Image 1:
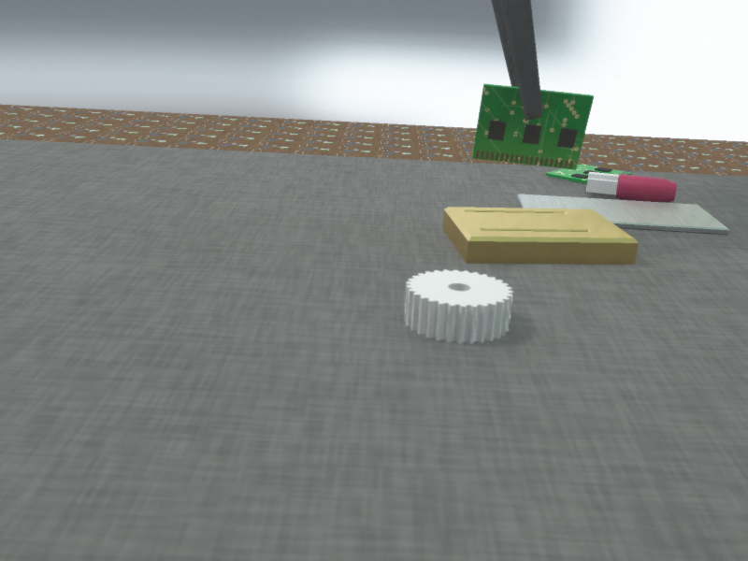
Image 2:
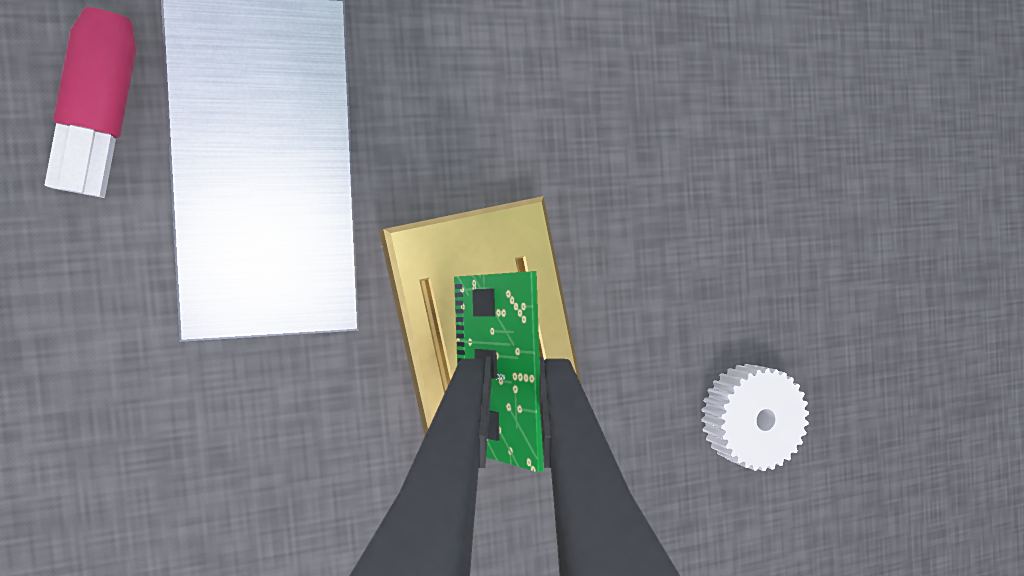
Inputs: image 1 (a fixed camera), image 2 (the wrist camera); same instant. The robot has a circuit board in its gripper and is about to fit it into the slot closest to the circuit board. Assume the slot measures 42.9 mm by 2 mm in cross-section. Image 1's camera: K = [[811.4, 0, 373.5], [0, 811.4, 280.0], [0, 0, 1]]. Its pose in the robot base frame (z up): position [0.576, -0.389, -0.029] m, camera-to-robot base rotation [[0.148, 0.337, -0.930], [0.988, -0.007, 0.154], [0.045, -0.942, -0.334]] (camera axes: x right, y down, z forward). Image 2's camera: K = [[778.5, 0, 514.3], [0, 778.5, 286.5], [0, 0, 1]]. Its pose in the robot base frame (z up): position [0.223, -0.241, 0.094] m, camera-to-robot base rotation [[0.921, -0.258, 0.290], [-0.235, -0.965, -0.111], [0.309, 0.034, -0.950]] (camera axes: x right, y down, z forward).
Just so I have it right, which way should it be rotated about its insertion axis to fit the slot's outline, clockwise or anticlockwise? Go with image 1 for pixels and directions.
Anticlockwise
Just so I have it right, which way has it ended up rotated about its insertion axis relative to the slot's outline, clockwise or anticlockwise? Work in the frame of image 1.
Clockwise
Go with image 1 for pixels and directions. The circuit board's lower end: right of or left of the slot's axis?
Right
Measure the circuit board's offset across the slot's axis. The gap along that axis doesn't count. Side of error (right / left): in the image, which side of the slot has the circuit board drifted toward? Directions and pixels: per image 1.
Right
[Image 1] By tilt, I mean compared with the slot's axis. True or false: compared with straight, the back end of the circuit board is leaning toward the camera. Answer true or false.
true
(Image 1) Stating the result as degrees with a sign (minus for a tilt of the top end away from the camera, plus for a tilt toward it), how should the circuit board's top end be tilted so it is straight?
-17°
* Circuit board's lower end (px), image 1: (523, 163)
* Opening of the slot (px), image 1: (515, 211)
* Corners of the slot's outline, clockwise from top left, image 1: (464, 210), (564, 211), (566, 213), (466, 211)
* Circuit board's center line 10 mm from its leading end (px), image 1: (528, 141)
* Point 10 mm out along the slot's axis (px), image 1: (518, 188)
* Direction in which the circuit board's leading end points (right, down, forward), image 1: [-0.07, 0.80, 0.60]
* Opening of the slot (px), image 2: (442, 357)
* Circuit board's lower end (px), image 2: (459, 363)
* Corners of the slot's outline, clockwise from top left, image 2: (421, 281), (428, 279), (462, 432), (455, 434)
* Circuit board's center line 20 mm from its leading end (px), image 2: (505, 367)
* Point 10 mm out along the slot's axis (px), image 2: (450, 362)
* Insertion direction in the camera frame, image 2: [-0.31, -0.03, 0.95]
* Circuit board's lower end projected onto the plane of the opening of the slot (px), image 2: (441, 353)
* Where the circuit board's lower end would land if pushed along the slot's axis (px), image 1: (518, 211)
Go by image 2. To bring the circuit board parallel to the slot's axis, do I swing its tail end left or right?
Left
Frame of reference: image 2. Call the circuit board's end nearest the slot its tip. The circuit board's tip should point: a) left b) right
b
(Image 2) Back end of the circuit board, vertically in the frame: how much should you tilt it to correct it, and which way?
3°, down
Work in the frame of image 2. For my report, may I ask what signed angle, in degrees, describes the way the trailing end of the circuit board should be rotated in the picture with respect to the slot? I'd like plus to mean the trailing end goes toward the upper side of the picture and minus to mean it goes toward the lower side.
-3°
